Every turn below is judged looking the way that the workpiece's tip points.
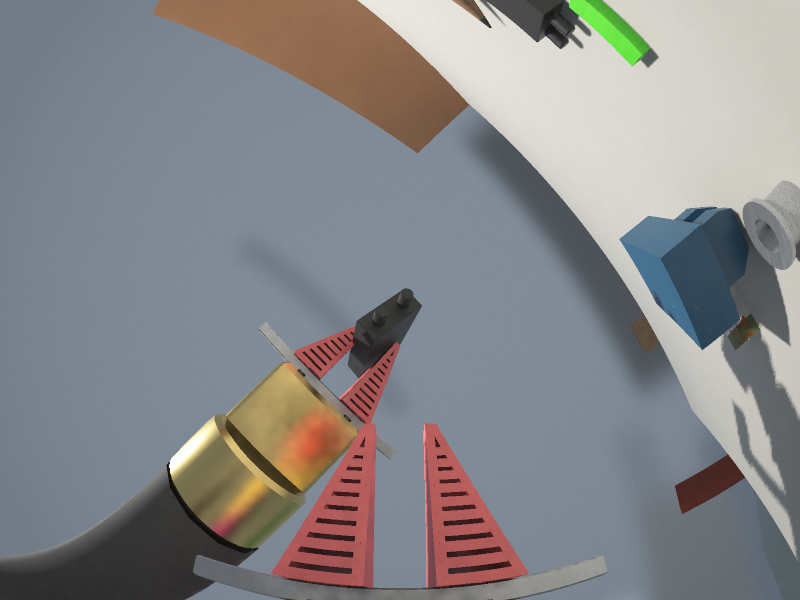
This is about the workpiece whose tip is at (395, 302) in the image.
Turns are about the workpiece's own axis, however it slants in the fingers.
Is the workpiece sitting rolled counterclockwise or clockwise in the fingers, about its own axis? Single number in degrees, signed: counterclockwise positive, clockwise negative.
9
